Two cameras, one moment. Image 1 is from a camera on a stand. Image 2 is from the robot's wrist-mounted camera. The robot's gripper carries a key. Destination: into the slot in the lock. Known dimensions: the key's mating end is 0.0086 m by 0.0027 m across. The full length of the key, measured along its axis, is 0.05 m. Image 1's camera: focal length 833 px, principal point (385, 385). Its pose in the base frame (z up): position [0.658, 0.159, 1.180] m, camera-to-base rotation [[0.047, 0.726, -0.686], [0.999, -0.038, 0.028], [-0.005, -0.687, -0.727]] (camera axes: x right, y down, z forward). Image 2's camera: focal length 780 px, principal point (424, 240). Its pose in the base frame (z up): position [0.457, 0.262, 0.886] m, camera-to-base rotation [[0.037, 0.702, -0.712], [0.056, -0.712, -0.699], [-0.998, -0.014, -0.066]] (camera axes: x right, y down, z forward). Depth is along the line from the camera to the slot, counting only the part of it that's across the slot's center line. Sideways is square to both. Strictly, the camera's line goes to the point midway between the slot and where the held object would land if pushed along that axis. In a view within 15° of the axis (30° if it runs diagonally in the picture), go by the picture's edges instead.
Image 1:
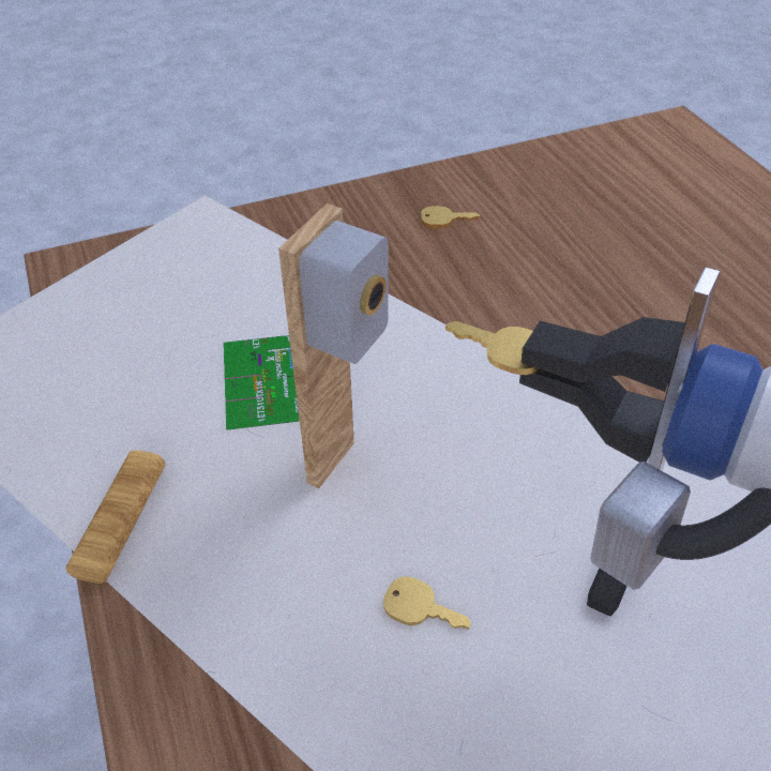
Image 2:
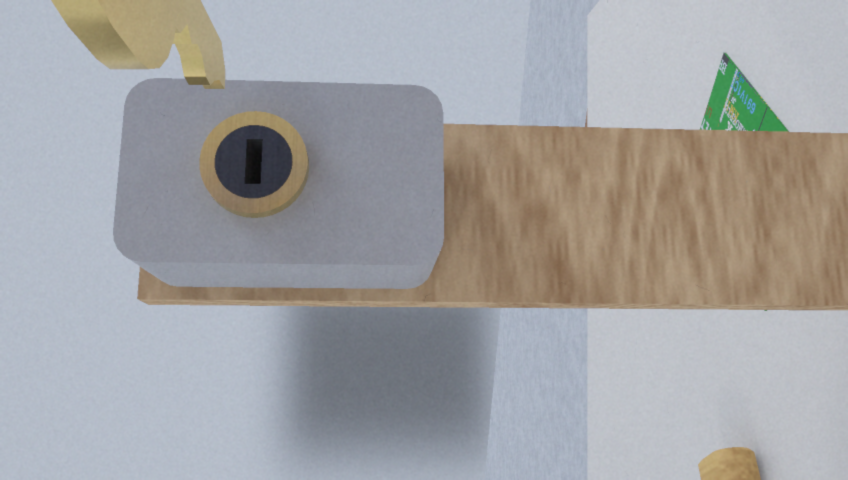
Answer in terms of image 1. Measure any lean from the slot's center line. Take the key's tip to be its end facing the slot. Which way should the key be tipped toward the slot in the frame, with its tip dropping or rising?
rising
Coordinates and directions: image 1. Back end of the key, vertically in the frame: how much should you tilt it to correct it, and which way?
2°, down
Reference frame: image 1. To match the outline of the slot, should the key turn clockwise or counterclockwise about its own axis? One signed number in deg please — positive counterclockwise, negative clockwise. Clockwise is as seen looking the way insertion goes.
0
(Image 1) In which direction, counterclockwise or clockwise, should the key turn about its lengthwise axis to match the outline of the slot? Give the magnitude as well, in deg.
0 deg
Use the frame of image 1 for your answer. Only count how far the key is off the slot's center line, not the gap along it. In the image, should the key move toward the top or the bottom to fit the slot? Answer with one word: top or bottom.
top
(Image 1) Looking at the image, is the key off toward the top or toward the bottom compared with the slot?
It's off toward the bottom of the image.
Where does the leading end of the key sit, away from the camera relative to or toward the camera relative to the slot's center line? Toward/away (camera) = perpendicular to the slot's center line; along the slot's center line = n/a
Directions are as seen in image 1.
toward
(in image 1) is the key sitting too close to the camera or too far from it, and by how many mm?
too close to the camera, 0.8 mm
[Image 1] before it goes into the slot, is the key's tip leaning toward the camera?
no
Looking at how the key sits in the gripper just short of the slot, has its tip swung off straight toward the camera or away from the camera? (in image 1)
Its tip has swung 2° away from the camera.
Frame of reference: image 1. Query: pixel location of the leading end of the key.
(446, 326)
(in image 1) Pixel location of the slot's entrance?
(376, 296)
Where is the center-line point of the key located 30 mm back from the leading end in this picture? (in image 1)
(504, 345)
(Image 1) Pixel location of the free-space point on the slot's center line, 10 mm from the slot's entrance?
(393, 302)
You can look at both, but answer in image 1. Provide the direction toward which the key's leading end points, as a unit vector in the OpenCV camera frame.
[-0.87, -0.32, 0.38]
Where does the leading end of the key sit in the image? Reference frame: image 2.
(215, 80)
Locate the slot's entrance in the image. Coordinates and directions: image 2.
(253, 161)
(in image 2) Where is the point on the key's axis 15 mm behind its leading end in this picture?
(184, 26)
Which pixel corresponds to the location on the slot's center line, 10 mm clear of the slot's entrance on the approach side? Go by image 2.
(245, 143)
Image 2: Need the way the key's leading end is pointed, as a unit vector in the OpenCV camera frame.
[-0.02, 0.23, 0.97]
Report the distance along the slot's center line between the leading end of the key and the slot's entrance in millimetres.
40.4 mm
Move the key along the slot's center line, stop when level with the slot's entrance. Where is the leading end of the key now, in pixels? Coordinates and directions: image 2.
(256, 170)
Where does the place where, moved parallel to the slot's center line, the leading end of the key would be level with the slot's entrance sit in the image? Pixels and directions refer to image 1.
(374, 299)
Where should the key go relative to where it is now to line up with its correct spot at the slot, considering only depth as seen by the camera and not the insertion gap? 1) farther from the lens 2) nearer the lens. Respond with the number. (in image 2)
1
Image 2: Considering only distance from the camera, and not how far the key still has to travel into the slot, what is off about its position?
It is too close to the camera
